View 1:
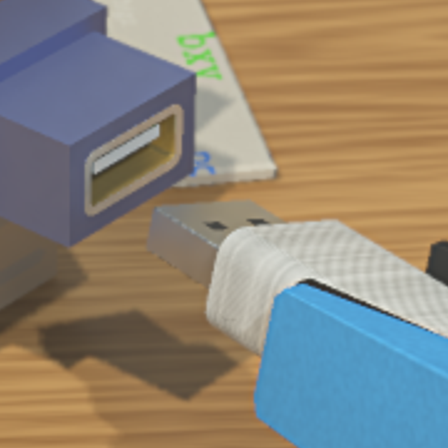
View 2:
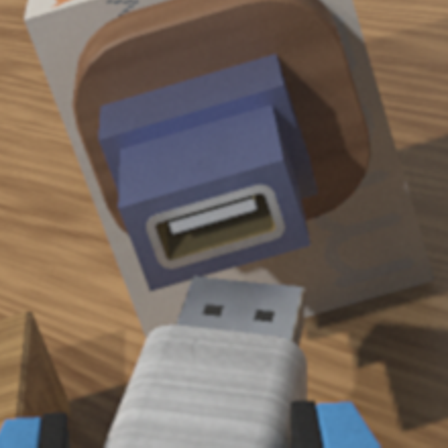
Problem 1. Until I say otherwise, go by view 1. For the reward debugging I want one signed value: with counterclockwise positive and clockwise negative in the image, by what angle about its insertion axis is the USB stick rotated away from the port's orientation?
-15°

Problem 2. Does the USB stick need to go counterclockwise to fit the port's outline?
Yes

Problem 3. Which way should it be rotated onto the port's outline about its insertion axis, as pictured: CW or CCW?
CCW

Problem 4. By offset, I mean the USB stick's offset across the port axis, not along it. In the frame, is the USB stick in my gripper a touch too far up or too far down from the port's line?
down

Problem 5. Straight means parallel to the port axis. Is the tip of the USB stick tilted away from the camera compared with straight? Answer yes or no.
yes

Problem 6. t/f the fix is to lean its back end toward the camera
false

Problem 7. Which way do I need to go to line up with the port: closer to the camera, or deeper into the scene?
Closer to the camera.

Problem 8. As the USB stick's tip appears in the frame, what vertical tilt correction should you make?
Tip tilted down

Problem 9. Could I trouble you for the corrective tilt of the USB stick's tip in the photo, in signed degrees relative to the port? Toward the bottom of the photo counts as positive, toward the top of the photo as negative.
+6°
